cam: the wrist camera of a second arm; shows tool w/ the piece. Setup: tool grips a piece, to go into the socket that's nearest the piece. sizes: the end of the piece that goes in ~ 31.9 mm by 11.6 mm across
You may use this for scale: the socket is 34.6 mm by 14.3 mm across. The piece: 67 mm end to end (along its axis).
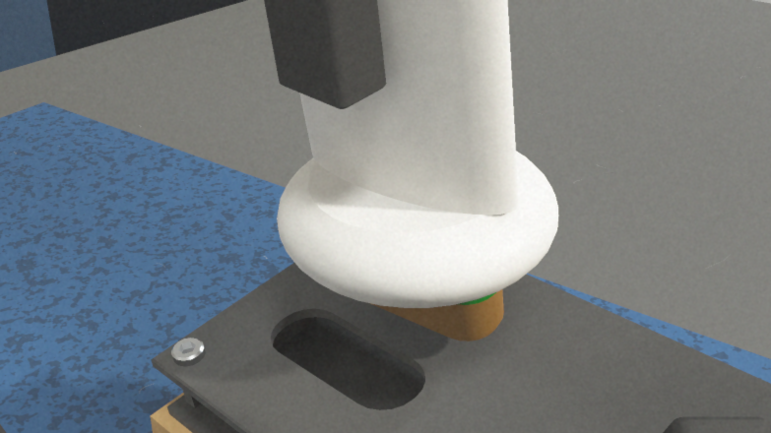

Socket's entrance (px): (344, 355)
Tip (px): (424, 302)
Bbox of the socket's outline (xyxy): [270, 309, 425, 409]
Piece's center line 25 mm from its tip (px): (409, 189)
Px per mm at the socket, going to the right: 5.4
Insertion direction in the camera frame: [0.15, 0.79, 0.60]
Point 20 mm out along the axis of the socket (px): (330, 271)
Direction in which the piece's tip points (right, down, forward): [0.18, 0.79, 0.59]
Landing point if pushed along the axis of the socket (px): (427, 326)
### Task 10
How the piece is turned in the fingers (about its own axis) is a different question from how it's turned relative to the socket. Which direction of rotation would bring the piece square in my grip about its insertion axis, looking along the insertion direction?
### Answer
Clockwise
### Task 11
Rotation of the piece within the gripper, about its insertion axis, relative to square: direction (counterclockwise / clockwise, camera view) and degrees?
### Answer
counterclockwise, 7.0°
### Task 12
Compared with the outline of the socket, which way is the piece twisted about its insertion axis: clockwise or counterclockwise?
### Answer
It's twisted counterclockwise.
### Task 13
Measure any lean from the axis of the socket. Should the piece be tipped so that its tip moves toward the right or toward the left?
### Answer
Its tip should move toward the left.
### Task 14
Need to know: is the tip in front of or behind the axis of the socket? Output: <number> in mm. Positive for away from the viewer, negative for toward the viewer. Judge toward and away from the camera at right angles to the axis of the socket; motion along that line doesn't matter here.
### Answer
5.3
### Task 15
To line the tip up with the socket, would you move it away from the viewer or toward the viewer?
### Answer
Toward
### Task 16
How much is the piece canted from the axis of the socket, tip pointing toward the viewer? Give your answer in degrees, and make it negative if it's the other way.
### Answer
0.6
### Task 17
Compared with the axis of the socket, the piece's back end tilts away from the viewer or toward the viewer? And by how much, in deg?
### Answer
0.6 deg away
